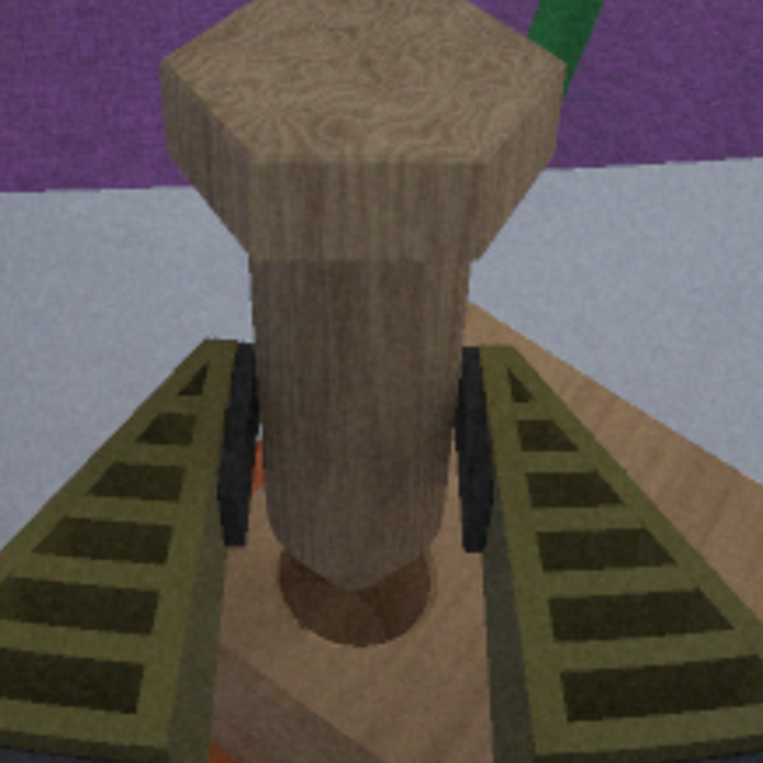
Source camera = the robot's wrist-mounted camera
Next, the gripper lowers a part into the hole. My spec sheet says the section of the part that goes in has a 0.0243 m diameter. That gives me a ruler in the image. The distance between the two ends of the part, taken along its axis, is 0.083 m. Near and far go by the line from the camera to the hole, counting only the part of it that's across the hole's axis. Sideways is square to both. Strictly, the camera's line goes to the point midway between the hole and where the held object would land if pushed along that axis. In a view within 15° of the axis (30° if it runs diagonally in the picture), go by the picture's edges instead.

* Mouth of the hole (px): (355, 573)
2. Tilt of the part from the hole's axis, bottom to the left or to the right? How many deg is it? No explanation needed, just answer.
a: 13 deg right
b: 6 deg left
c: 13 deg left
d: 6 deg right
a
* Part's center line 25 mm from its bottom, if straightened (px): (392, 484)
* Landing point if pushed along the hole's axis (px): (341, 589)
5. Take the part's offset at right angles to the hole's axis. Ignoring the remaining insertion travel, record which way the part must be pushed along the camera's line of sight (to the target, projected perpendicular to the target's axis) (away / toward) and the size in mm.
Away, 4 mm
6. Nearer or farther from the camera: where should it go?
farther
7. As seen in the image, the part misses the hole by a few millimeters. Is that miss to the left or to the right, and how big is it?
To the left, 1 mm
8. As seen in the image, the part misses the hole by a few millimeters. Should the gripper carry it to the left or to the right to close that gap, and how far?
To the right, 1 mm
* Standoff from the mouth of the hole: 10 mm
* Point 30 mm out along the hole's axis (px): (399, 485)
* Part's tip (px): (354, 563)
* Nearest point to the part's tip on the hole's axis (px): (369, 546)
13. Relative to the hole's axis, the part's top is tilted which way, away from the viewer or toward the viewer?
Away
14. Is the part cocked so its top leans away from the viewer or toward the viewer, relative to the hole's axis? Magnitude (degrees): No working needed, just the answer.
5 deg away
